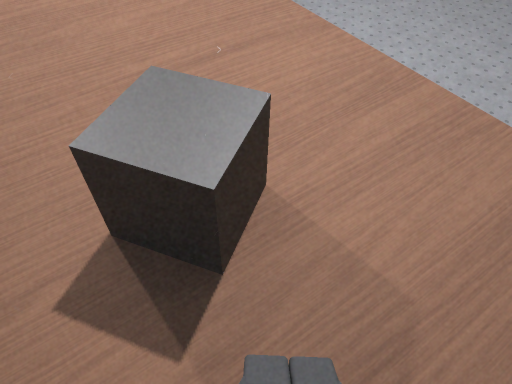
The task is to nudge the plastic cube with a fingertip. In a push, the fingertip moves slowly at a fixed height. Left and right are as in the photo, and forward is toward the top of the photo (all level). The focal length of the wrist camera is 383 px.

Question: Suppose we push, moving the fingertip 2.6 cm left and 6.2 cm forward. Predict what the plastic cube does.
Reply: It slides along with almost no turn.
